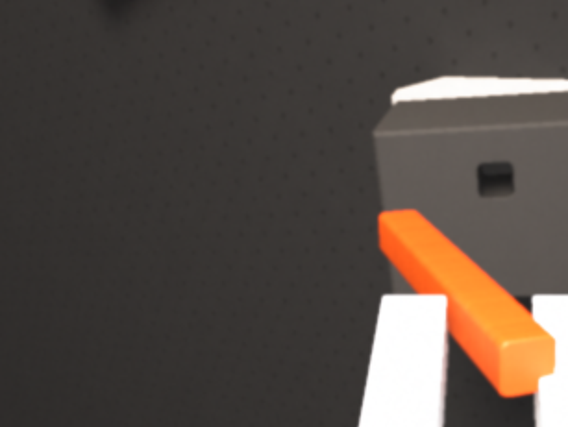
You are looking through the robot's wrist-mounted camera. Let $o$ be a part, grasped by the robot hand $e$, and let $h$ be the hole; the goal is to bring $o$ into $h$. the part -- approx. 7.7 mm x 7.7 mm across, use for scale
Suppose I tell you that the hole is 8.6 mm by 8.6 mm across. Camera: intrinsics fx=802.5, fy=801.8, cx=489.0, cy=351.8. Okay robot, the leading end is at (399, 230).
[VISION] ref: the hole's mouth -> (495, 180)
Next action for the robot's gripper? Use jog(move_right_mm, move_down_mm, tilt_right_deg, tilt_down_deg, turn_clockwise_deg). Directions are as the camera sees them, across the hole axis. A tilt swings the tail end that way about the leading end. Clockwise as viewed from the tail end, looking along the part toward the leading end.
jog(17.7, 1.9, -22, 2, -4)
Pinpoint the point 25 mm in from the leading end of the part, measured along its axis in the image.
(437, 271)
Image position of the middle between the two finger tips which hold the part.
(489, 319)
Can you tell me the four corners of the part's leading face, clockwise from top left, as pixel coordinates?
(378, 213), (417, 209), (419, 248), (380, 252)
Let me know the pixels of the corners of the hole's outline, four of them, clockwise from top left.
(476, 163), (512, 161), (514, 197), (479, 199)
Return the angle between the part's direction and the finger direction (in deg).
25
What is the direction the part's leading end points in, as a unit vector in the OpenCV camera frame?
[-0.35, -0.39, 0.85]
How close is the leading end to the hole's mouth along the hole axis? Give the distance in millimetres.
Unclear when looking along the axis: roughly 38 to 59 mm. A look from the side would help.
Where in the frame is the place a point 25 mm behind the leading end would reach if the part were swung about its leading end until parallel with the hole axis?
(379, 279)
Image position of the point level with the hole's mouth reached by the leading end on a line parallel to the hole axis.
(422, 172)
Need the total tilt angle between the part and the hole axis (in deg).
22
